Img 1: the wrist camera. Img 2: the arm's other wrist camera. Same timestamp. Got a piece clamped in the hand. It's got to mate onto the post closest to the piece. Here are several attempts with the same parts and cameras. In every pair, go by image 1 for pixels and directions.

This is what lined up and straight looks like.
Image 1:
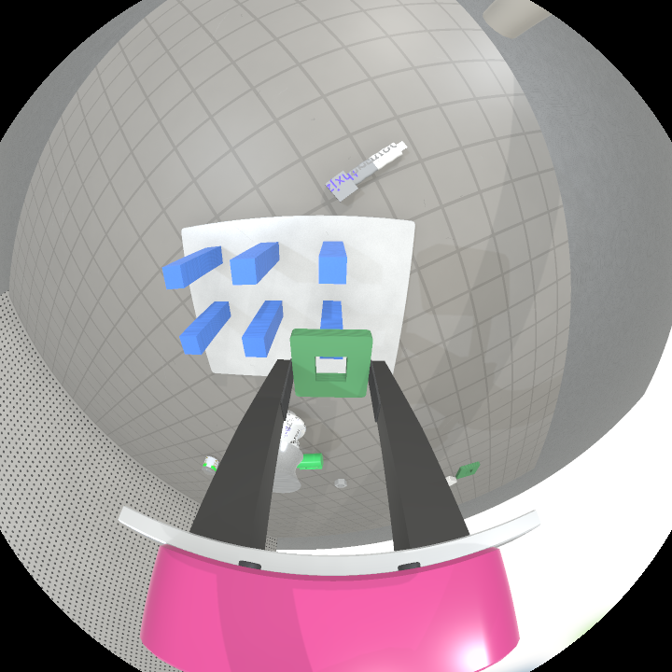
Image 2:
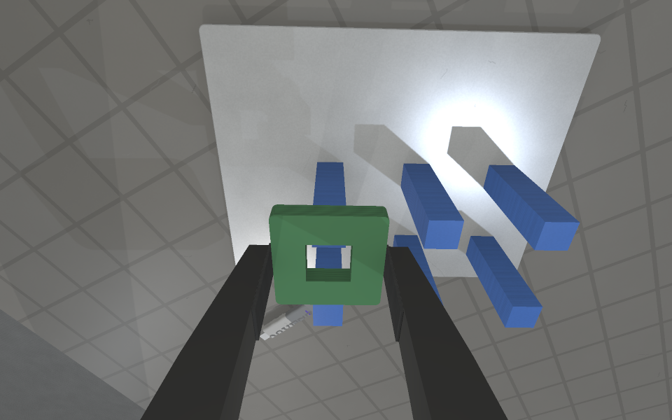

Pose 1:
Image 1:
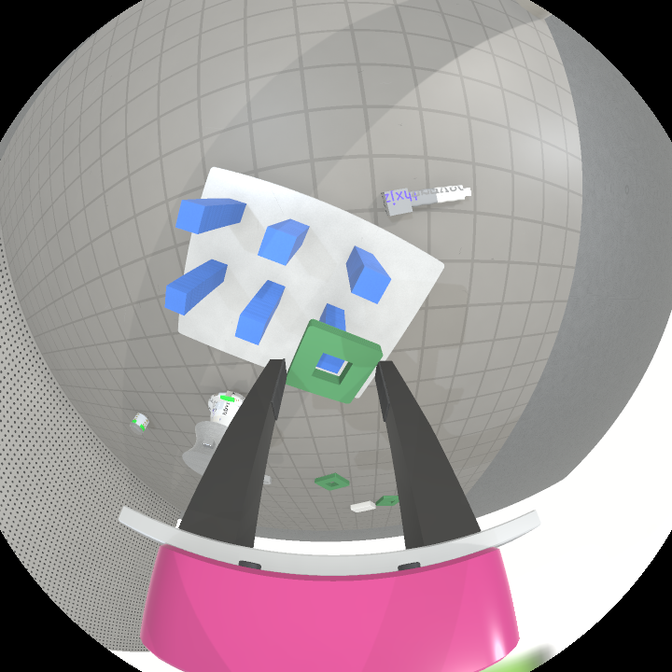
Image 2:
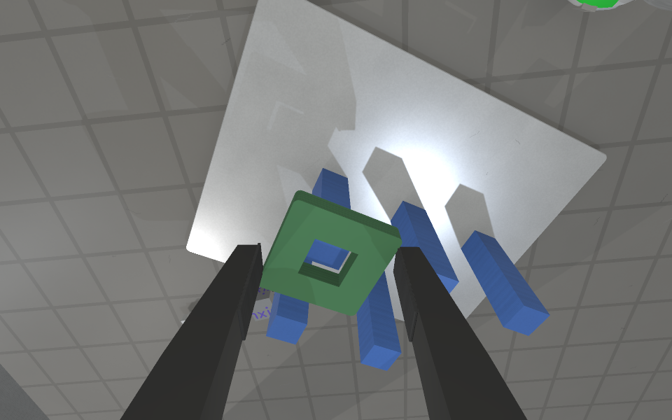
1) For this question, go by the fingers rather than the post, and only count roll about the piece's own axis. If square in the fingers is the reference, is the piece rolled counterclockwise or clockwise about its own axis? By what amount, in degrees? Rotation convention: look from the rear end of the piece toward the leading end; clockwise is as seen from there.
Clockwise, 23°

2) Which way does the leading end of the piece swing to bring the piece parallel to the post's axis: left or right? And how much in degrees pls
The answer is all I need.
0°

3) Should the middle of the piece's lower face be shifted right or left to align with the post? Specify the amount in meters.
Left, 0.0005 m

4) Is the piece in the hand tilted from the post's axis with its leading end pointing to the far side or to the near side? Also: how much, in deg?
0°

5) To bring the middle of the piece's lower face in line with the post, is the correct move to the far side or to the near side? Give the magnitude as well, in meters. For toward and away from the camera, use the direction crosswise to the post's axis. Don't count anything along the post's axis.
0.0000 m
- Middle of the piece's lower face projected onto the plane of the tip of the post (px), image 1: (331, 360)

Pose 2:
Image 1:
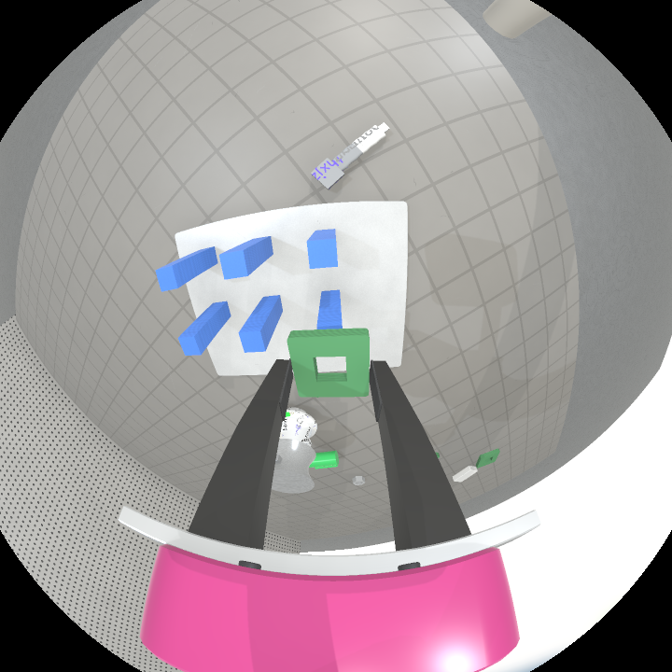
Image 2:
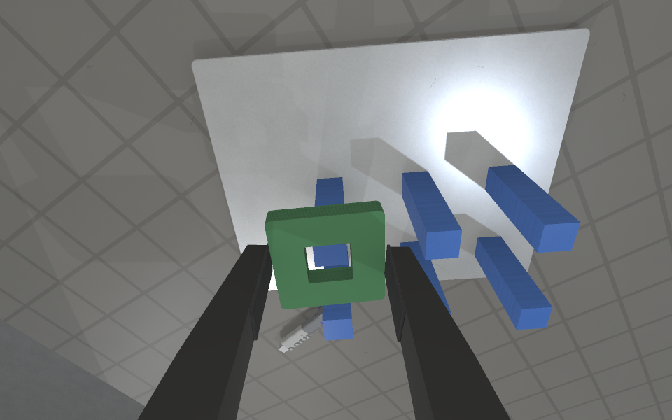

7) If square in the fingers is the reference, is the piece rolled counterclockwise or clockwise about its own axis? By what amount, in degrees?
Counterclockwise, 5°

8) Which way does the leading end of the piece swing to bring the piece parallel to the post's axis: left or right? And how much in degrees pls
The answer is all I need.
Left, 3°

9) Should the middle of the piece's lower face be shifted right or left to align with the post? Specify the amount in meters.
Left, 0.0007 m

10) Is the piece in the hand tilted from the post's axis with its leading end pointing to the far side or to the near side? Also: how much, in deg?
0°

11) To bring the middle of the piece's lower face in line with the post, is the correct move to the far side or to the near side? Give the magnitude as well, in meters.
Near side, 0.0081 m
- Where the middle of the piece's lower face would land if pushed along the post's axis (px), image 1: (331, 350)

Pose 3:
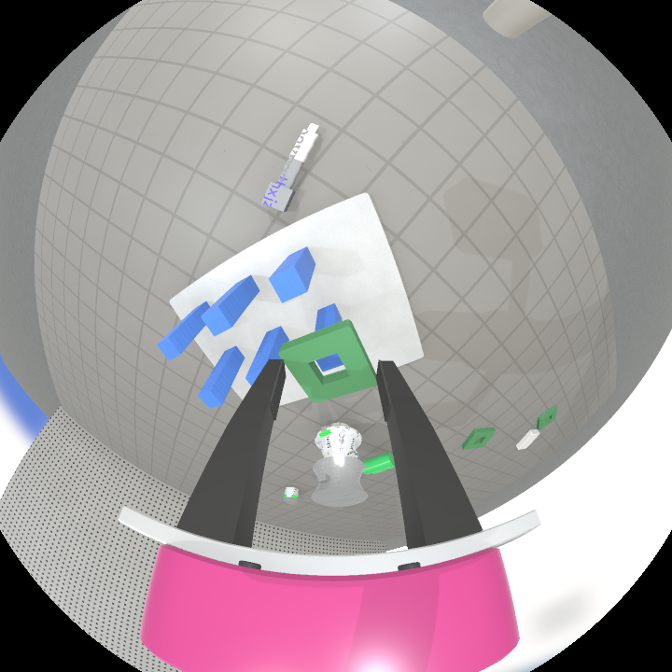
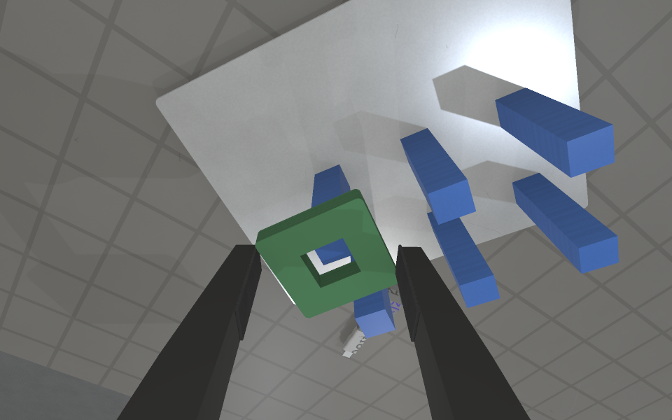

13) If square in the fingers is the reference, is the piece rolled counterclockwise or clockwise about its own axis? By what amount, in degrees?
Counterclockwise, 26°

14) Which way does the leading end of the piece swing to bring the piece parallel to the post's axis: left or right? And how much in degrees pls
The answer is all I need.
Left, 3°

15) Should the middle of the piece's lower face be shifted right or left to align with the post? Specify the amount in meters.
Left, 0.0008 m

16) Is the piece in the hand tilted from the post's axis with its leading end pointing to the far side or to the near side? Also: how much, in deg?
Near side, 2°

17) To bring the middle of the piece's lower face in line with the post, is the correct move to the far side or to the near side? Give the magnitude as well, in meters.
Far side, 0.0005 m
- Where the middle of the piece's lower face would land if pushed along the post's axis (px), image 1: (330, 358)
